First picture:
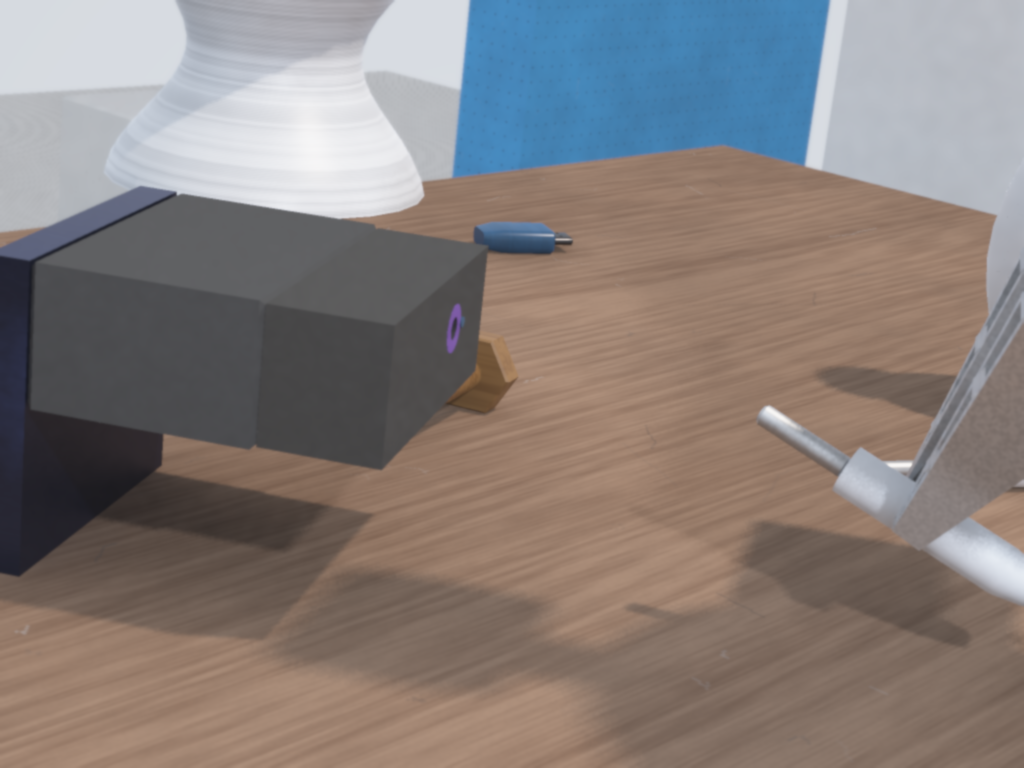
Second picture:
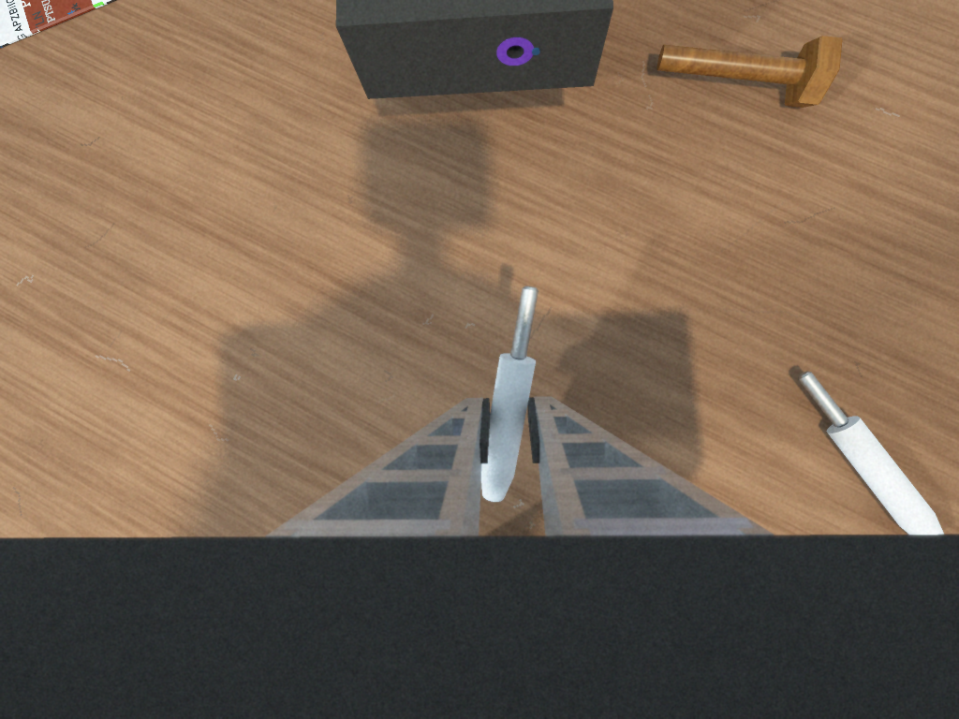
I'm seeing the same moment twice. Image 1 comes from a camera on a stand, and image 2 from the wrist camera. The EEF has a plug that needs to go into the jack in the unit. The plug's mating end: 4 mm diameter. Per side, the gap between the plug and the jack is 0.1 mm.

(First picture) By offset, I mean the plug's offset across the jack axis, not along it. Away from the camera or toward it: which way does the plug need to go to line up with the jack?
toward

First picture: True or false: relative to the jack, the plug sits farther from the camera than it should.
True

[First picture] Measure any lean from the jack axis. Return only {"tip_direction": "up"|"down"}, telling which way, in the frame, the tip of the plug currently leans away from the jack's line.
{"tip_direction": "up"}

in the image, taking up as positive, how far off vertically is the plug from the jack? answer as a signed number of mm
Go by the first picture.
-6 mm

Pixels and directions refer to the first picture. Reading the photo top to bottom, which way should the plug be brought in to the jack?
Toward the top

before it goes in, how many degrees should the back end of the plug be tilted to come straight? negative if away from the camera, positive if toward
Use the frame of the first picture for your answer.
-5°

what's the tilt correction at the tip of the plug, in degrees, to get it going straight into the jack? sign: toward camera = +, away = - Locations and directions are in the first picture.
+5°

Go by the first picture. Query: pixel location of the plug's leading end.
[760, 413]

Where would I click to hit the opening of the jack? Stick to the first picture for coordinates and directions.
[453, 328]

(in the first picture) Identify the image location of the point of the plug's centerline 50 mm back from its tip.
[1005, 572]

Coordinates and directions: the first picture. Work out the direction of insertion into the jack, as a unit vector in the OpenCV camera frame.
[-0.97, -0.17, 0.19]

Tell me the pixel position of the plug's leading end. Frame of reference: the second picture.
[530, 286]

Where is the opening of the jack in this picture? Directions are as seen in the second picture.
[515, 51]

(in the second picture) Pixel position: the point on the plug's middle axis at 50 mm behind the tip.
[497, 473]

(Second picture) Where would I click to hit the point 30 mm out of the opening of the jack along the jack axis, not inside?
[518, 169]

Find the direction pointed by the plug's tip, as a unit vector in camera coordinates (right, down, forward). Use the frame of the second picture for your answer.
[0.15, -0.96, -0.25]

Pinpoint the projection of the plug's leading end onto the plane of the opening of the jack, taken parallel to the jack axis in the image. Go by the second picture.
[523, 70]

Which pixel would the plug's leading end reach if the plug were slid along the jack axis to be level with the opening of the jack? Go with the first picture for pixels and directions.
[453, 359]

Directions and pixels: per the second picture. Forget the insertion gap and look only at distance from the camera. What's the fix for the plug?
Move it toward the camera.

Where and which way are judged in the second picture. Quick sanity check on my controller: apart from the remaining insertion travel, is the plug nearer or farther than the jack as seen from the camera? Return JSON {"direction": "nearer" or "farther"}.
{"direction": "farther"}
